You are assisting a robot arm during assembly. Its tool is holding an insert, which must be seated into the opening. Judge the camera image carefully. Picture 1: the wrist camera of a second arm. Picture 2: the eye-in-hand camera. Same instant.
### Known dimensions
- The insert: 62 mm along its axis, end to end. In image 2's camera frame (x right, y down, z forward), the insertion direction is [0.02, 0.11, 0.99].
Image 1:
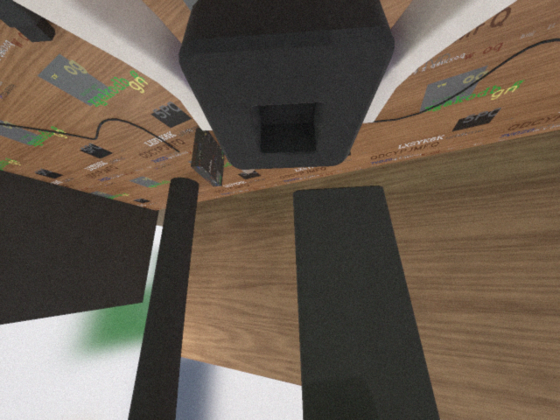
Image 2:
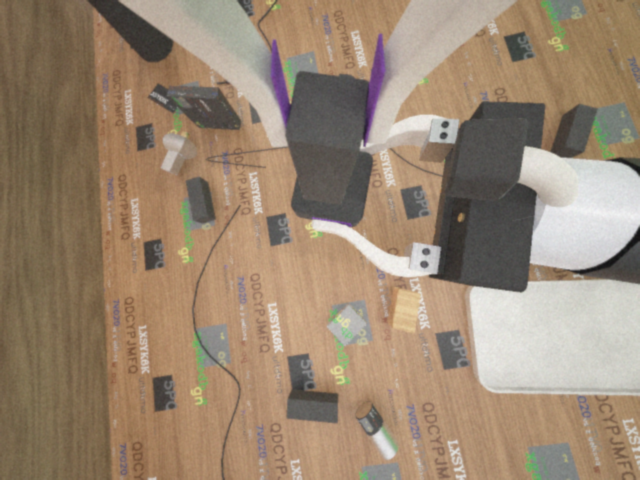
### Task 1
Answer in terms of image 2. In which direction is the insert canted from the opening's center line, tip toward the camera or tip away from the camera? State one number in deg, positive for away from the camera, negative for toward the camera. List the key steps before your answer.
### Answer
Tip at (325, 183)
50 mm back along its center line: (327, 132)
If it were straight, that would be at (325, 131)
The difference has a component of 1.0 px toward the camera
At about 2.66 px/mm, that's 1.0 / 2.66 = 0.4 mm
Its back end leans asin(0.4 / 50) = 0° that way
So: 0
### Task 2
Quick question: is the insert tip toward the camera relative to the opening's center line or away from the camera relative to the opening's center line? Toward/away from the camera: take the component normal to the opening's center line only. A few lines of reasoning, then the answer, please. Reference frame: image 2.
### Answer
Image 2: tip at (325, 183), opening at (328, 181)
Image 1: tip at (330, 204), opening at (288, 133)
Let g be the gap along the axis, d the offset away from image 2's camera, and s the offset to the right in image 2
s ≈ -2.4 mm
In image 2 it looks -1.2 mm out along the axis: 0.36 g + 0.93 d + 0.02 s = -1.2
In image 1 it looks 20.9 mm out along the axis: 0.73 g + 0.1 d - 0.67 s = 20.9
Solving: g = 28.1 mm, d = -12.1 mm
So: toward
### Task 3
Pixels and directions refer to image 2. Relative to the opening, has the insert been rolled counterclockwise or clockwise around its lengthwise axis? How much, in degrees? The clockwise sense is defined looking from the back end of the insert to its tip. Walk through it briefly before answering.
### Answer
Across its tip, its midline runs from (306, 180) to (343, 185)
Matched to the opening, that would run from (306, 179) to (343, 186)
So it's rolled about 2° counterclockwise
So: counterclockwise, 2°
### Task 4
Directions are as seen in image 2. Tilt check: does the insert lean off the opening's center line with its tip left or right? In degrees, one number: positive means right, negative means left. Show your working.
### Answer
Tip at (325, 183)
50 mm back along its center line: (327, 132)
If it were straight, that would be at (325, 131)
The difference has a component of 1.5 px right
At about 2.83 px/mm, that's 1.5 / 2.83 = 0.5 mm
Its back end leans asin(0.5 / 50) = 1° that way, so its tip points left
So: -1
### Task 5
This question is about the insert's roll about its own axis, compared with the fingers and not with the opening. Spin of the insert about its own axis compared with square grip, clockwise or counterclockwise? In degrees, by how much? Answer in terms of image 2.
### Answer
clockwise, 10°
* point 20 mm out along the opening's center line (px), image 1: (289, 182)
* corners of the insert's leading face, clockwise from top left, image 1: (294, 190), (381, 185), (357, 215), (296, 217)
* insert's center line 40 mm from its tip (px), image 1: (351, 364)
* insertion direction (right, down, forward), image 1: [-0.01, -0.93, 0.36]
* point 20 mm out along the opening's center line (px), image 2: (329, 168)
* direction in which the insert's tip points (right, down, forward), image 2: [0.01, 0.10, 0.99]
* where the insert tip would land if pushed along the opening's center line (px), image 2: (325, 197)
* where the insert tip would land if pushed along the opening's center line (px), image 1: (322, 132)
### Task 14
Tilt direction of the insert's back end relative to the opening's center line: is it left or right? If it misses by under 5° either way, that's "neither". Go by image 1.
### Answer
neither
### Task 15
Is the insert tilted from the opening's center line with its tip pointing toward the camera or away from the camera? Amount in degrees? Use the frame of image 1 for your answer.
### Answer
away, 1°
